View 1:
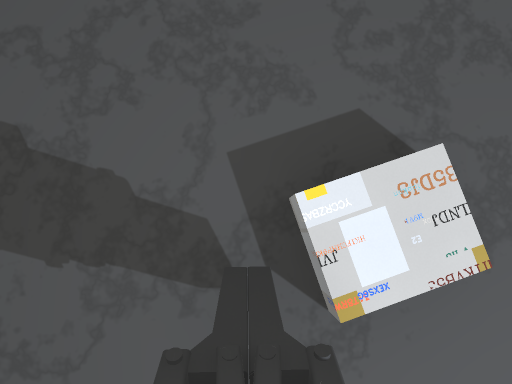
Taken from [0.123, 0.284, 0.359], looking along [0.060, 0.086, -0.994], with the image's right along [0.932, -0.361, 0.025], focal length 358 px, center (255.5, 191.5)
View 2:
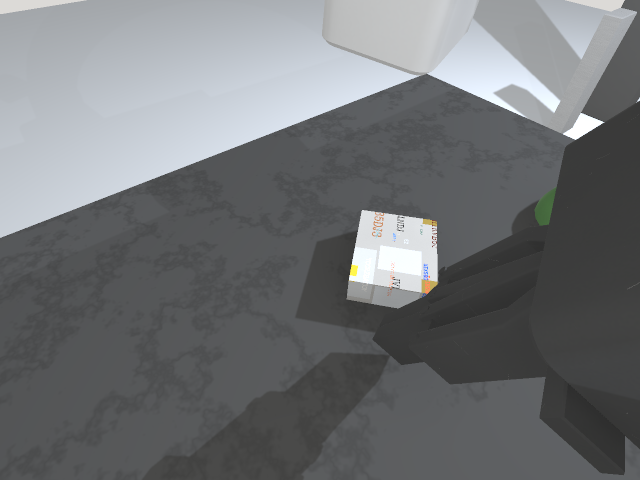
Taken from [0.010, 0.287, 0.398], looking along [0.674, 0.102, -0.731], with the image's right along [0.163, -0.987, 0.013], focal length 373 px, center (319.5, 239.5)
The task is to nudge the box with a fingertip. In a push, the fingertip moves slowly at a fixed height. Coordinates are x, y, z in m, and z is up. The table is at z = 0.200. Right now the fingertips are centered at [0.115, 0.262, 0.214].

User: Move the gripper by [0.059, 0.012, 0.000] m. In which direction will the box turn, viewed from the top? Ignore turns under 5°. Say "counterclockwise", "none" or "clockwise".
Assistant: clockwise
